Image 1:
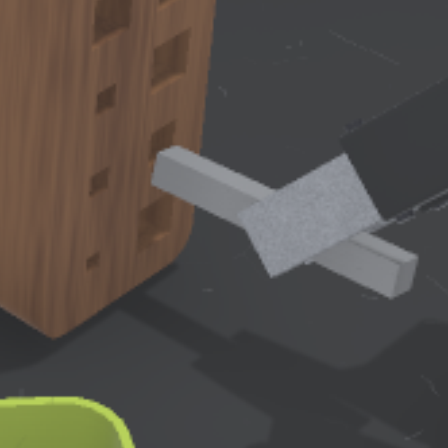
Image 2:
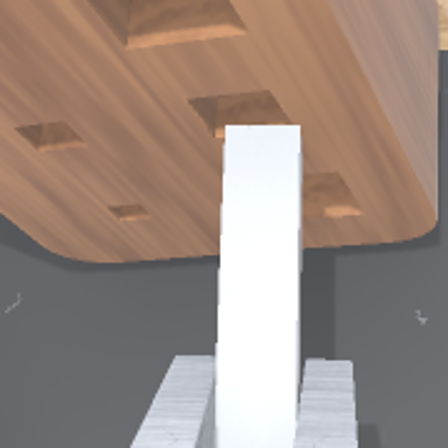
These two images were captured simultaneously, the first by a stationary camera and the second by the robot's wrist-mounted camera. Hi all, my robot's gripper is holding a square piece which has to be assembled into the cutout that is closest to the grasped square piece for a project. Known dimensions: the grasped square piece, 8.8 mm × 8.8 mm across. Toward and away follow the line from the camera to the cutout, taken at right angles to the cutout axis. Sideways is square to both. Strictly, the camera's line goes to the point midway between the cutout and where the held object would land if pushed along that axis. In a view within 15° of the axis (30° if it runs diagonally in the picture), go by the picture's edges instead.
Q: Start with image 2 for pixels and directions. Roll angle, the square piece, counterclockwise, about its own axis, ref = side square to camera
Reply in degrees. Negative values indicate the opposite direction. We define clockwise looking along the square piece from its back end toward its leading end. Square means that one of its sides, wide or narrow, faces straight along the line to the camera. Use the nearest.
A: 4
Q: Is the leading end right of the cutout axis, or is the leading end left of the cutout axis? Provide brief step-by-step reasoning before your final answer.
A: Leading end at (264, 142), cutout at (241, 114)
Gap along the axis ≈ 0.5 mm
Pushed straight in, it lands at (265, 139)
Its miss has a component of 25.7 px right
Scale that way ≈ 8.41 px/mm
Offset = 25.7 / 8.41 = 3.1 mm
Answer: Right
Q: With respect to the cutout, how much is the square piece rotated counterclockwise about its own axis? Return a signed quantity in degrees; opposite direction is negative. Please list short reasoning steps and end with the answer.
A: Across its leading end, its midline runs from (228, 143) to (301, 142)
Matched to the cutout, that would run from (230, 147) to (299, 138)
So it's rolled about 14° clockwise
Answer: -14
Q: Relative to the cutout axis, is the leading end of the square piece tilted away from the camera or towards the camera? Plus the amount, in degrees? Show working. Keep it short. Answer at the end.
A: Leading end at (264, 142)
30 mm back along its center line: (259, 378)
If it were straight, that would be at (251, 381)
The difference has a component of 3.4 px towards the camera
At about 2.4 px/mm, that's 3.4 / 2.4 = 1.4 mm
Its back end leans asin(1.4 / 30) = 3° that way, so its leading end points away from the camera
Answer: 3° away
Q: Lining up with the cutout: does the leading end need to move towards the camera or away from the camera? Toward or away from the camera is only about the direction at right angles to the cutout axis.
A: Towards
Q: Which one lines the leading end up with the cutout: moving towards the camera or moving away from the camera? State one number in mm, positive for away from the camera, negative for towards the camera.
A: -6.2
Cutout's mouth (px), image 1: (162, 143)
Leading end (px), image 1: (164, 164)
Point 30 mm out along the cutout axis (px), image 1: (261, 196)
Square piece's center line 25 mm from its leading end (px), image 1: (248, 204)
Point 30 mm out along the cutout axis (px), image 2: (225, 360)
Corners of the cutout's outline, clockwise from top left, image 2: (185, 100), (269, 90), (294, 129), (215, 137)
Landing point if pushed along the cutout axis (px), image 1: (162, 163)
